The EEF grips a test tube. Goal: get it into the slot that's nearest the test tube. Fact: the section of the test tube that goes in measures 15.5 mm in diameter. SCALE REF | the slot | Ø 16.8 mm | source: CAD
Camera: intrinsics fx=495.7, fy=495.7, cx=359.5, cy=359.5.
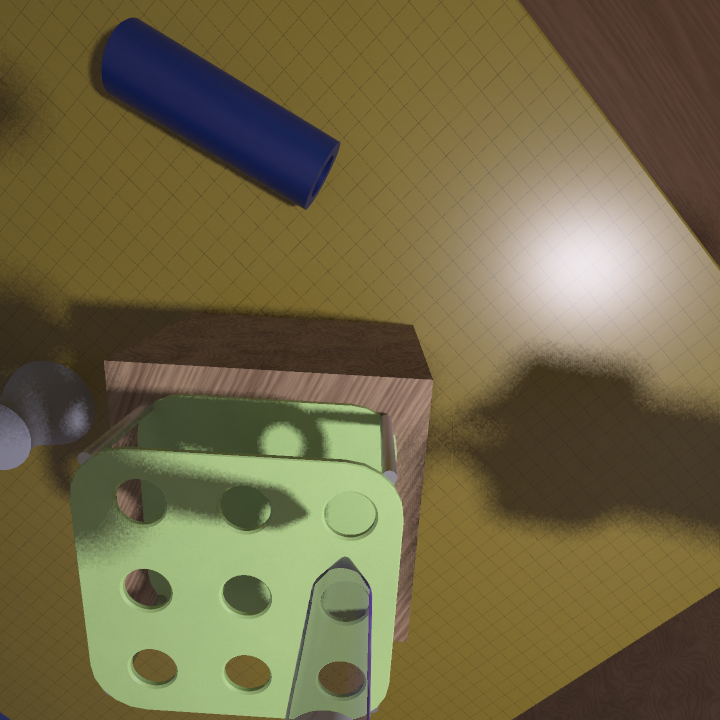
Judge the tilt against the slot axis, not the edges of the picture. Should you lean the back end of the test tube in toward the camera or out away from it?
away
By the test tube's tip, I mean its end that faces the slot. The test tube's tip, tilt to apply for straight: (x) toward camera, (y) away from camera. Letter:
x
